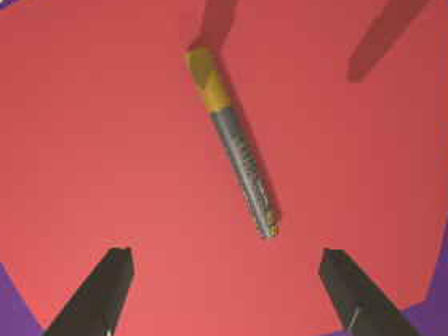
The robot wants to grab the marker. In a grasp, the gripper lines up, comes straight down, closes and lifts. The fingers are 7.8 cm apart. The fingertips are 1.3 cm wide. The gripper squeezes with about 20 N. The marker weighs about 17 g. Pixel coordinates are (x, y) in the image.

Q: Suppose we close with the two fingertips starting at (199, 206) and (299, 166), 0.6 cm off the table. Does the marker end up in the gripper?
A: Yes
